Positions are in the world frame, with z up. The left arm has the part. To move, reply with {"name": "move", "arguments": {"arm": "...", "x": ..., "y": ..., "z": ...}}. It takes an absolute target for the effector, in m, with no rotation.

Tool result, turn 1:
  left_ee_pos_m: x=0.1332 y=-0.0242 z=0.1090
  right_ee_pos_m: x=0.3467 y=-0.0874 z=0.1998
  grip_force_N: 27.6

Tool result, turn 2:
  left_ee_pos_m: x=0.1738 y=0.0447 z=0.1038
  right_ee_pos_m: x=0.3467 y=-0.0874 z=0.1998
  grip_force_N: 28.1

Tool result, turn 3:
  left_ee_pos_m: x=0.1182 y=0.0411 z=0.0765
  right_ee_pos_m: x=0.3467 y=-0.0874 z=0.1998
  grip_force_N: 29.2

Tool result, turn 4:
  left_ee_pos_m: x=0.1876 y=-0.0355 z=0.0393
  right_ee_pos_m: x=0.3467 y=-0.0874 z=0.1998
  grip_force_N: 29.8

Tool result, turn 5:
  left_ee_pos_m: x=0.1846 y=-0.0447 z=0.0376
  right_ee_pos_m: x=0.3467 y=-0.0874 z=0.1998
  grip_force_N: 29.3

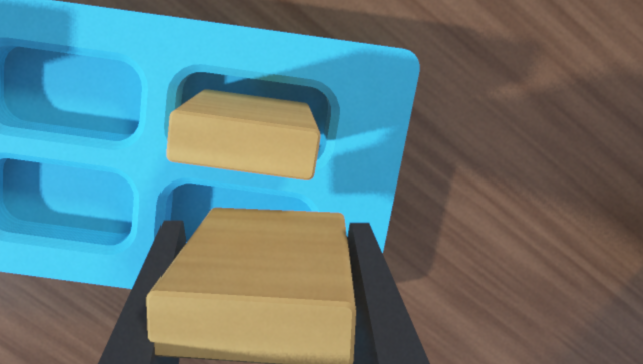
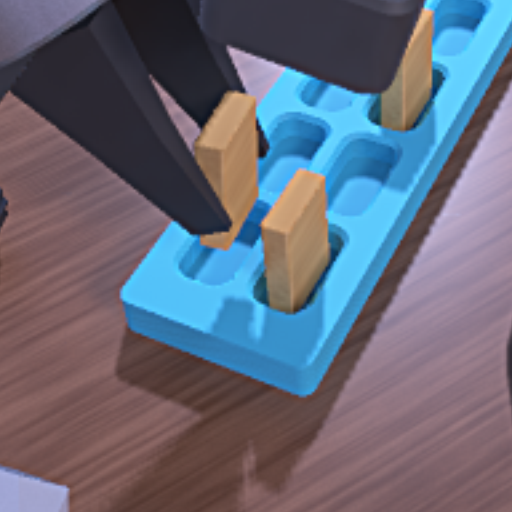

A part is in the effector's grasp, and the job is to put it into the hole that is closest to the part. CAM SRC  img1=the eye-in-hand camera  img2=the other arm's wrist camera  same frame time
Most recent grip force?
29.3 N
